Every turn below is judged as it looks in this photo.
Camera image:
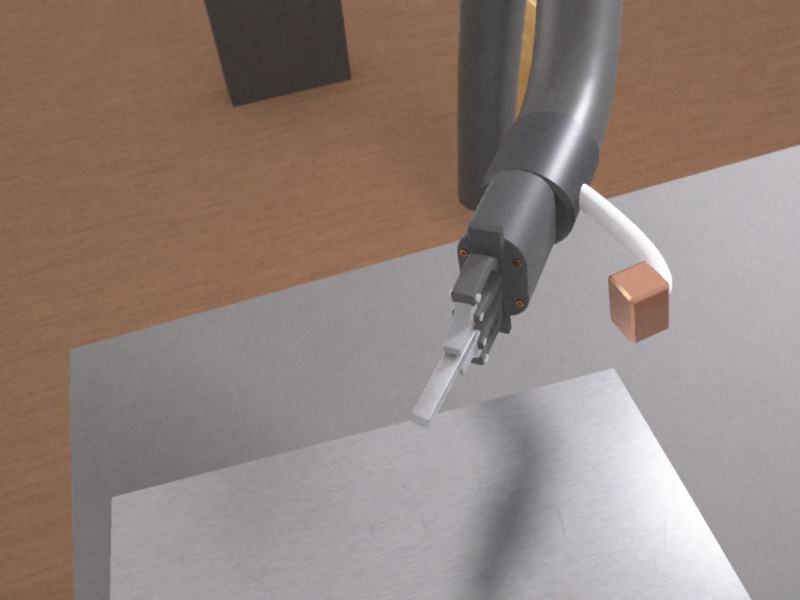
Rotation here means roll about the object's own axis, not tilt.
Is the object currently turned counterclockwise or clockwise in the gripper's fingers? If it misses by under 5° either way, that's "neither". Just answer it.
clockwise
